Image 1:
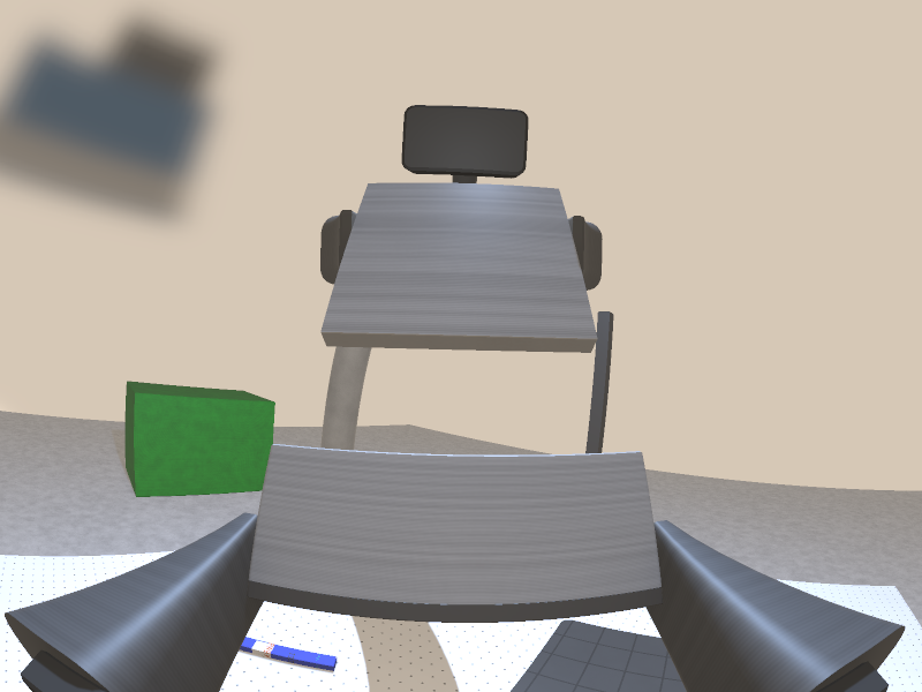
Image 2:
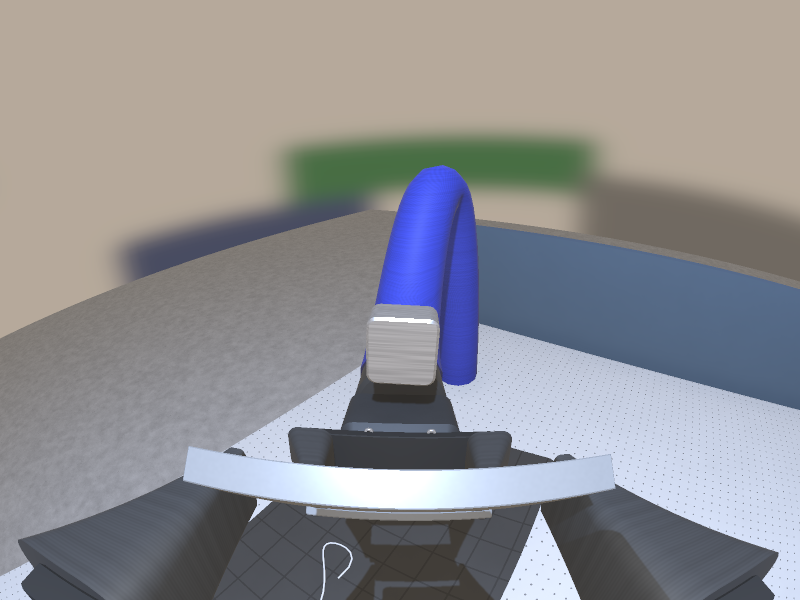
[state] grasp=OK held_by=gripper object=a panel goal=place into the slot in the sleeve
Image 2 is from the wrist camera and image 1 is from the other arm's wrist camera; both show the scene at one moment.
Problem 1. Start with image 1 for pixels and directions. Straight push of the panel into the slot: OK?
Yes. It's lined up and straight, so slide it straight in.
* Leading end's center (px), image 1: [458, 343]
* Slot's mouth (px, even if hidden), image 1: [456, 465]
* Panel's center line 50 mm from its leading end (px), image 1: [462, 214]
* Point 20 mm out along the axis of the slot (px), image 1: [458, 378]
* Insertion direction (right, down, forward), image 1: [0.00, 0.80, -0.59]
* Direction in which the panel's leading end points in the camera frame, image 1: [0.00, 0.80, -0.59]
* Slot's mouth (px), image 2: [399, 504]
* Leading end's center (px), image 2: [399, 503]
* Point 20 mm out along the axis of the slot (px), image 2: [399, 503]
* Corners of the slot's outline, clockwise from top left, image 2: [314, 491], [483, 494], [484, 510], [313, 507]
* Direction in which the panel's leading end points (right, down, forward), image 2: [-0.03, 0.57, 0.82]
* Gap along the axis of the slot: 29.6 mm
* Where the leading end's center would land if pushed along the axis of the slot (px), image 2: [399, 505]
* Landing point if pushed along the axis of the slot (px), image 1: [456, 466]
